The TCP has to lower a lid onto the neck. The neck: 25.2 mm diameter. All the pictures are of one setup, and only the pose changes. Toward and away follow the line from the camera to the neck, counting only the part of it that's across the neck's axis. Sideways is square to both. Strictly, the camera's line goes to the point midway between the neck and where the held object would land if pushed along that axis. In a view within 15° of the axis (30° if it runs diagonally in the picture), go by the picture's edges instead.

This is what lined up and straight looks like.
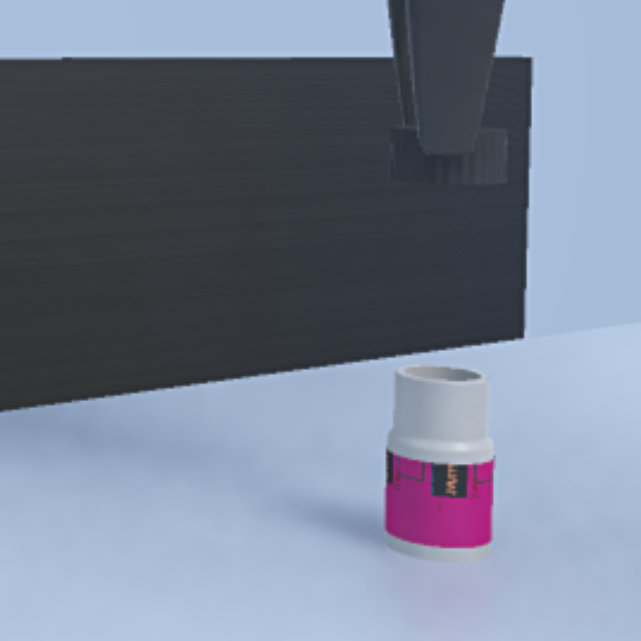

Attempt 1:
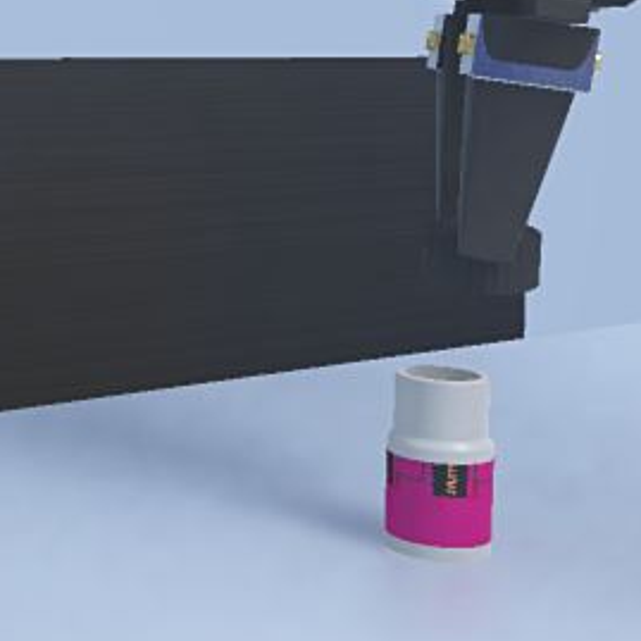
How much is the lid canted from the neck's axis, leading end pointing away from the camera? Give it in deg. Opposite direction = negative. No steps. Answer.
8

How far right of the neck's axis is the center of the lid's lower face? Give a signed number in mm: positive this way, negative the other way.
9.5

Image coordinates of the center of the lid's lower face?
(480, 279)
